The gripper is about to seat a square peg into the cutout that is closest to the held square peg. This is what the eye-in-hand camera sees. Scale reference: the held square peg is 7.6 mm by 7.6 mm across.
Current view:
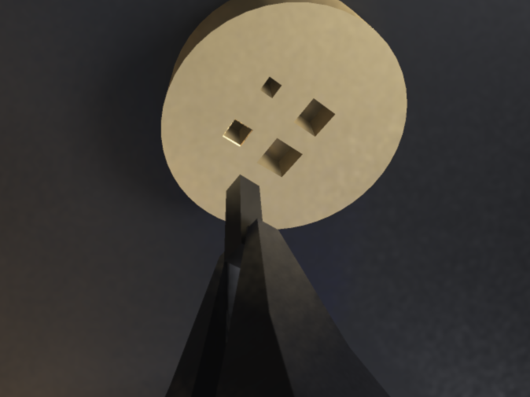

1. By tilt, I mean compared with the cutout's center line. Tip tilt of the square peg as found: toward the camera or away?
As found, the tip is tilted 2° away from the camera.
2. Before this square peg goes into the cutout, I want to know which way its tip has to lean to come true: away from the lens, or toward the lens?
Toward the lens
